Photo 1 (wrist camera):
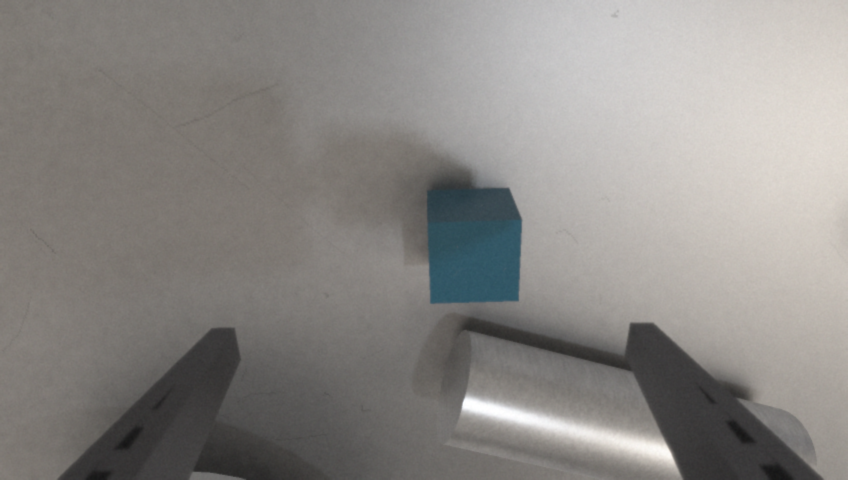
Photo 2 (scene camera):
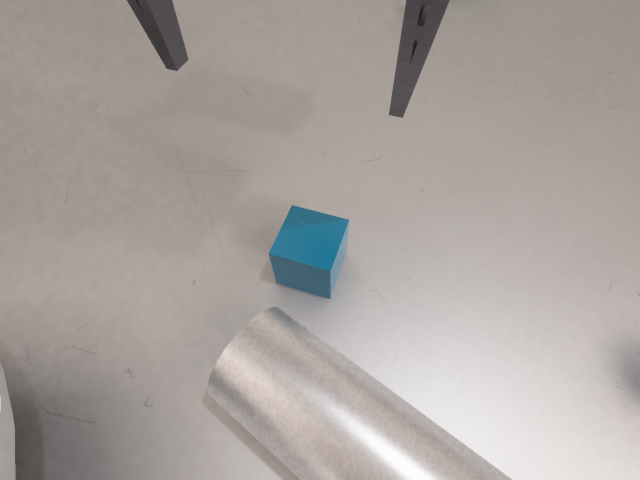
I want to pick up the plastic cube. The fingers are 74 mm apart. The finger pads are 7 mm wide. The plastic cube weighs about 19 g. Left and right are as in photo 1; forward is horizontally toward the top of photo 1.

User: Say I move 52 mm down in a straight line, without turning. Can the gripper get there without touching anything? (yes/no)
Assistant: yes
